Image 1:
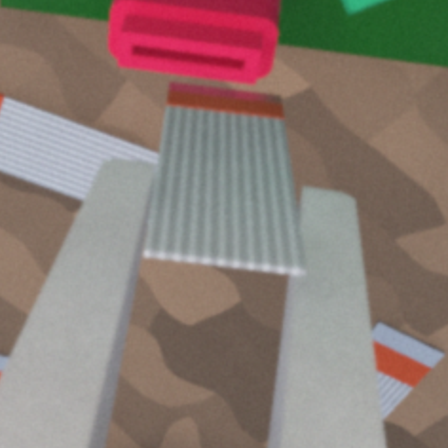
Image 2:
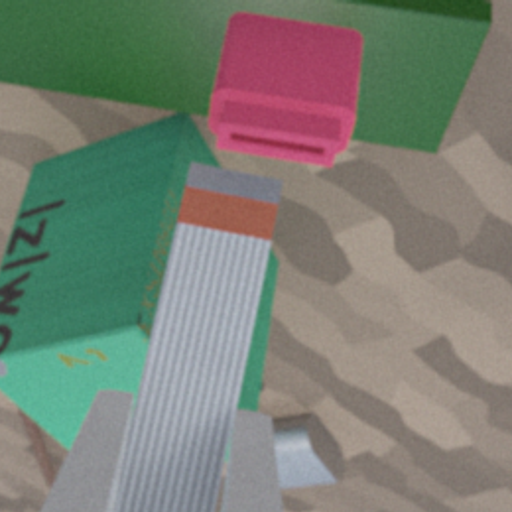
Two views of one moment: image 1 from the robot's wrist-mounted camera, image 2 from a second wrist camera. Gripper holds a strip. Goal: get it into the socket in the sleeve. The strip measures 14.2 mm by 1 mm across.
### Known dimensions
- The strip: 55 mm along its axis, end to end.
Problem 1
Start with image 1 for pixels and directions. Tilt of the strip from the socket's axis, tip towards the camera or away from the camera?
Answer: away
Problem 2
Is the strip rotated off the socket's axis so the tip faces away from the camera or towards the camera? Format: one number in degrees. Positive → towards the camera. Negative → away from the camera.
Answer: -16
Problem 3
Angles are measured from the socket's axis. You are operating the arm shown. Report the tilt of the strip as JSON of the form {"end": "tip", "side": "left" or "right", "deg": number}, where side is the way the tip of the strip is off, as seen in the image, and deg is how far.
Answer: {"end": "tip", "side": "left", "deg": 2}
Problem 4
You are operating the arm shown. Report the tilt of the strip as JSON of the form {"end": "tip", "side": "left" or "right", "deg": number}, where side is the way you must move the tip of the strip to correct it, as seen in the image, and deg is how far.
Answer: {"end": "tip", "side": "right", "deg": 2}
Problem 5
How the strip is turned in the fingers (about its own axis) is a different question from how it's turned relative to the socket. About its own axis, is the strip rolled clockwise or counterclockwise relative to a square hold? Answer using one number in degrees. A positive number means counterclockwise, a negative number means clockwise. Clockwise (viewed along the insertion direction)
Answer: +1
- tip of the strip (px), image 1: [224, 92]
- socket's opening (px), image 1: [188, 58]
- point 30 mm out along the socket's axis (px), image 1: [164, 189]
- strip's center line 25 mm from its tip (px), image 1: [225, 153]
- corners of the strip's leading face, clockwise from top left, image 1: [169, 81], [281, 95], [279, 102], [168, 89]
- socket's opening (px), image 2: [276, 145]
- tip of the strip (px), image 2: [236, 172]
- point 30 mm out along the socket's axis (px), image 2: [252, 297]
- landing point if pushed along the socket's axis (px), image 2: [243, 139]
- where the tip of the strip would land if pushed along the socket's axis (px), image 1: [228, 63]
